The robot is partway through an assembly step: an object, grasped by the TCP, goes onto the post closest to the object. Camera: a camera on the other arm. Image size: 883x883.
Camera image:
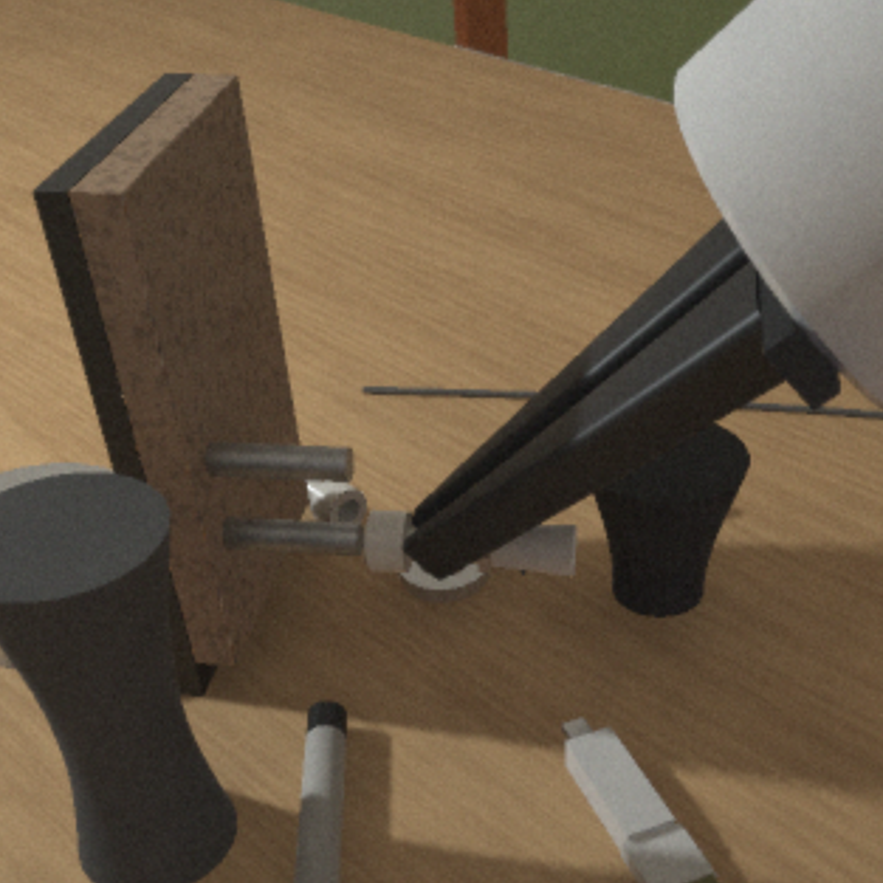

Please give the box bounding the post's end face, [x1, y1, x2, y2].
[356, 523, 364, 556]

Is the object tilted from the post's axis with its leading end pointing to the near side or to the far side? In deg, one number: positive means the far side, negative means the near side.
0

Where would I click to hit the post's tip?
(360, 539)

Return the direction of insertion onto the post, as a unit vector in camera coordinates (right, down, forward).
[-0.99, -0.06, 0.11]

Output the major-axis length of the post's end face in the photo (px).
33 px

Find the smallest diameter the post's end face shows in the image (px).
8 px

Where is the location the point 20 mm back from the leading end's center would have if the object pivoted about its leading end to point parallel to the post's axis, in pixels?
(455, 544)

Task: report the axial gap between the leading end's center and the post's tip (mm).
2.7 mm

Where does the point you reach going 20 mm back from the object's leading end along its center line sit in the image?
(455, 544)

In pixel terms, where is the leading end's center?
(371, 540)

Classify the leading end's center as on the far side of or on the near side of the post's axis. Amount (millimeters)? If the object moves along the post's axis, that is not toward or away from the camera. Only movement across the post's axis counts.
Hard to tell from this view: somewhere between 5.0 mm to the near side and 7.0 mm to the far side. A closer look or another angle would help.

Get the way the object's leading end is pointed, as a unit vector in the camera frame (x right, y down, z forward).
[-0.99, -0.06, 0.11]
